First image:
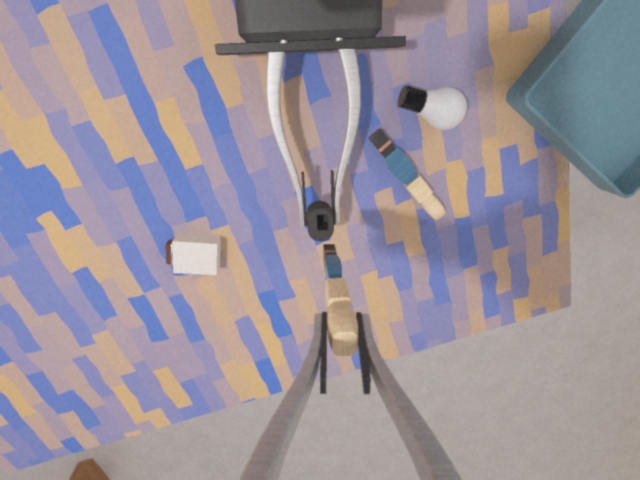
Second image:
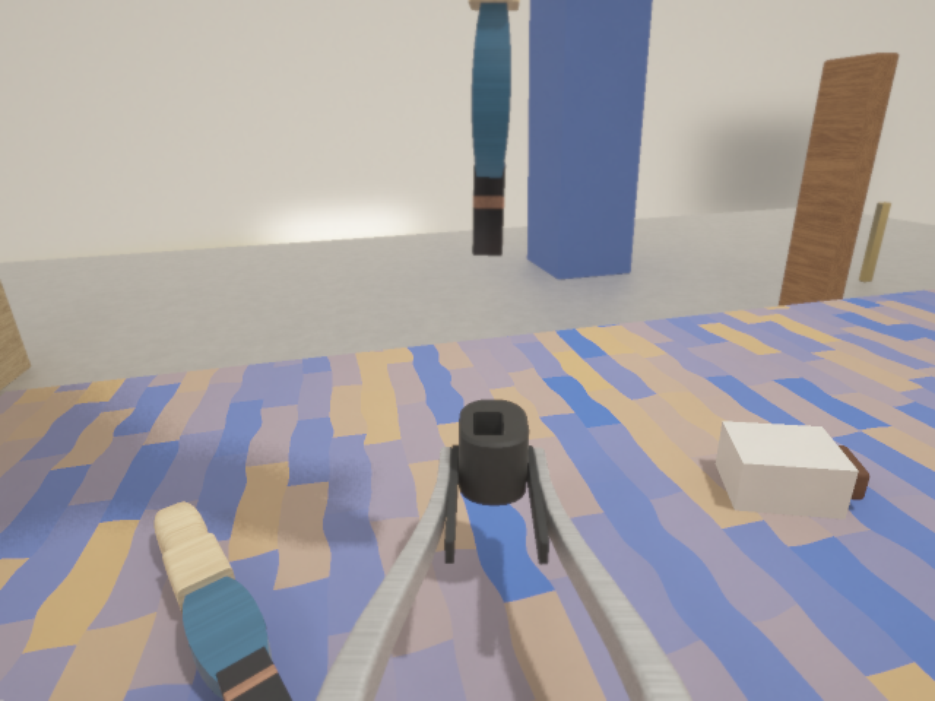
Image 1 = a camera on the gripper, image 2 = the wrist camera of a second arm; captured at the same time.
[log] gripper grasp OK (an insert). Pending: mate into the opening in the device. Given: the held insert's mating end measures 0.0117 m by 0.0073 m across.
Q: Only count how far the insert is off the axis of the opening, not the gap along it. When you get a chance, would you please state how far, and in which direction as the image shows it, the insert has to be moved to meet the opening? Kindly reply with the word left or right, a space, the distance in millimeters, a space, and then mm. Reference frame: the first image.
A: left 0.7 mm
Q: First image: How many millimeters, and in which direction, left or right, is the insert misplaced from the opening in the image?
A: 0.7 mm, right
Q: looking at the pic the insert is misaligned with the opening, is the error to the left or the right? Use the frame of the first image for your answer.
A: to the right
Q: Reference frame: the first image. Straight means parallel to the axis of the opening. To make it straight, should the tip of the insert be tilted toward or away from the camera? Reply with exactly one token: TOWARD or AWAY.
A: TOWARD
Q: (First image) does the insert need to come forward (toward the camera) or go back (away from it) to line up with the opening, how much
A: forward, 2.1 mm
